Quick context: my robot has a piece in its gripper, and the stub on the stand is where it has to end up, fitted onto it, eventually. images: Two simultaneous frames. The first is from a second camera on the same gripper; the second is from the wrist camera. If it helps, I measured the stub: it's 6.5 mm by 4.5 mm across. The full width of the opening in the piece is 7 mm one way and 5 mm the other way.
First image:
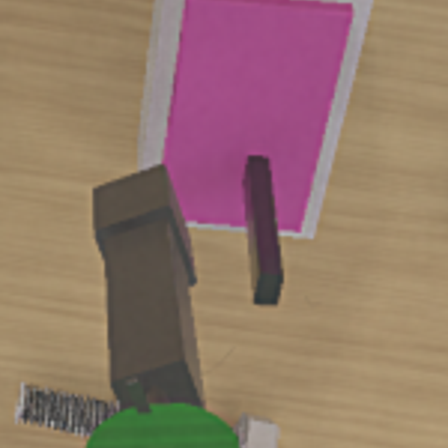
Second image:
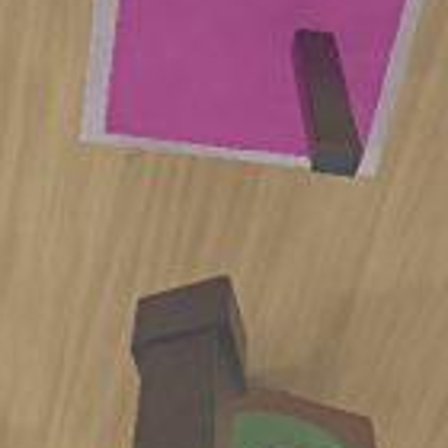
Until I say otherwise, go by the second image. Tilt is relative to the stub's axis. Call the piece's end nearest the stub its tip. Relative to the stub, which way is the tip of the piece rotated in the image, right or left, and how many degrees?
Right, 2 degrees

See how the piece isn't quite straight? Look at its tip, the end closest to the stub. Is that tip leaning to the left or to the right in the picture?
Right

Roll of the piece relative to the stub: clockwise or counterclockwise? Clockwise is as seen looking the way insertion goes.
counterclockwise

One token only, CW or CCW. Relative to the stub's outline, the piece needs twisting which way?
CW

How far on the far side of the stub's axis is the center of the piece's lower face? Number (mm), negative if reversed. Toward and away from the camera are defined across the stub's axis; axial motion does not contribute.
17.6

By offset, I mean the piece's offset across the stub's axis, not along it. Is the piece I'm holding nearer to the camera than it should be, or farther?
It's farther than it should be.

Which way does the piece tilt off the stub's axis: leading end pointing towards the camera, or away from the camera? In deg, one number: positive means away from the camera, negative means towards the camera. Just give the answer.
4

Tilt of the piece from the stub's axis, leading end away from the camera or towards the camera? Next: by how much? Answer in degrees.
away, 4°
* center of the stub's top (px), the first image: (268, 290)
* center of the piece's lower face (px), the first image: (141, 214)
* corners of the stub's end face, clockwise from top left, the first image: (258, 272), (285, 275), (277, 307), (251, 304)
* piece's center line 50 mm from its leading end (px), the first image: (159, 401)
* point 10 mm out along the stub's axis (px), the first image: (271, 324)
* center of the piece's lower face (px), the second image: (192, 322)
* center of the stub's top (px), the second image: (336, 159)
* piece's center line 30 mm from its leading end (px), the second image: (185, 432)
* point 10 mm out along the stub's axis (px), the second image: (344, 193)
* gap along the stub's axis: 6.4 mm
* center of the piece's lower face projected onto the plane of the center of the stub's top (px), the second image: (192, 299)
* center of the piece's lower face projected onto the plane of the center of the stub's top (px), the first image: (142, 193)

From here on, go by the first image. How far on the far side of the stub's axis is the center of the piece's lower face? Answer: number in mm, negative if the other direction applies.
-20.3

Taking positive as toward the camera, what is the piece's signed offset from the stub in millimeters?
+20.3 mm
